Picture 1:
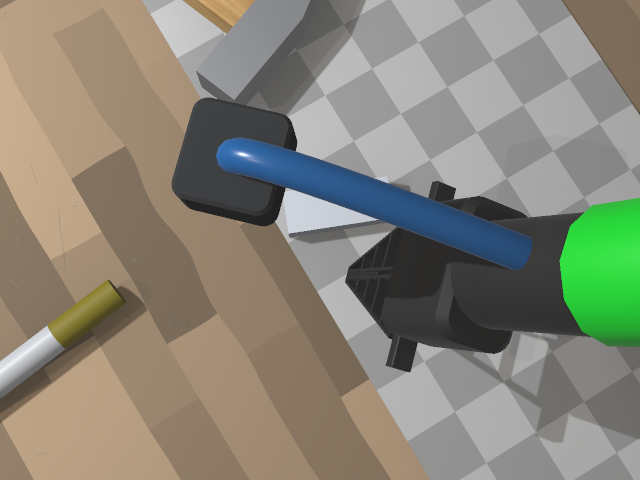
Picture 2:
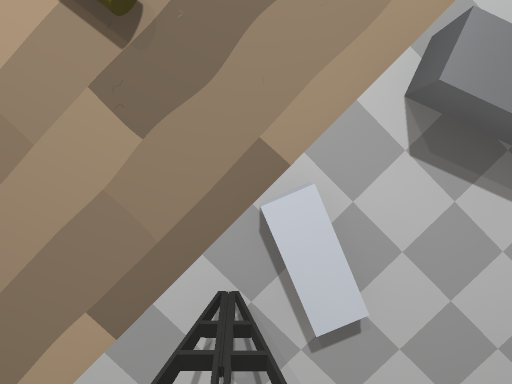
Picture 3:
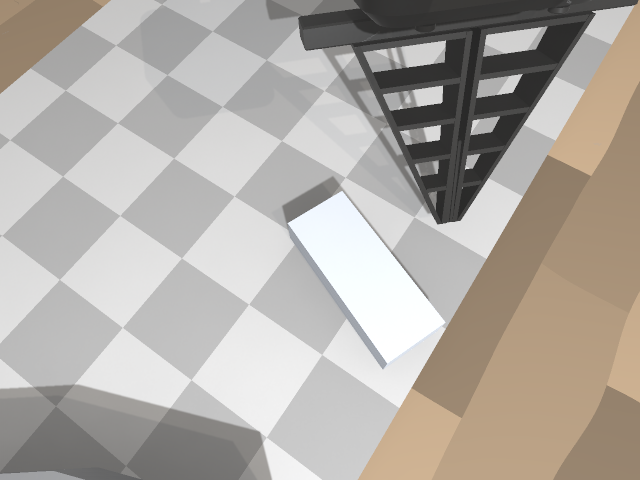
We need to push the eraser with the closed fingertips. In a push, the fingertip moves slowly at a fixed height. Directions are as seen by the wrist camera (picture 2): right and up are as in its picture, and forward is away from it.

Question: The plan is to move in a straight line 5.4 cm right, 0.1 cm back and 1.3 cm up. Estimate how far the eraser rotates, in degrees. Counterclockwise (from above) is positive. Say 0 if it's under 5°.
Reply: 51
